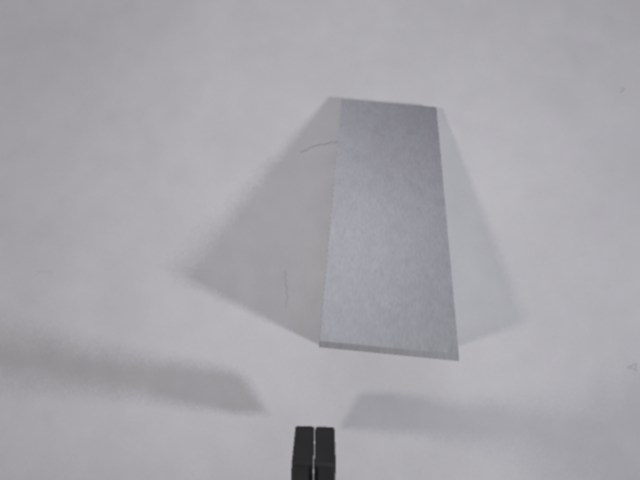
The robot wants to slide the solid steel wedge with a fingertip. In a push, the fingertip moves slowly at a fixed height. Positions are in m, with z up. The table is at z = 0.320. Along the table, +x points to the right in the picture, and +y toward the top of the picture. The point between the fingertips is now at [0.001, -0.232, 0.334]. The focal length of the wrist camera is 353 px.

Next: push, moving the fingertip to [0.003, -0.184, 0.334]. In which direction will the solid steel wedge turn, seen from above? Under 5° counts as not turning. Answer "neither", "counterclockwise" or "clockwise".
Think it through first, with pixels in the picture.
The push goes from [314, 439] to [321, 291].
In the picture, it goes mostly up.
The center of mass is at [384, 244].
The push's line passes left of the center of mass.
Pushing up, left of the center of mass, turns it clockwise.
Answer: clockwise
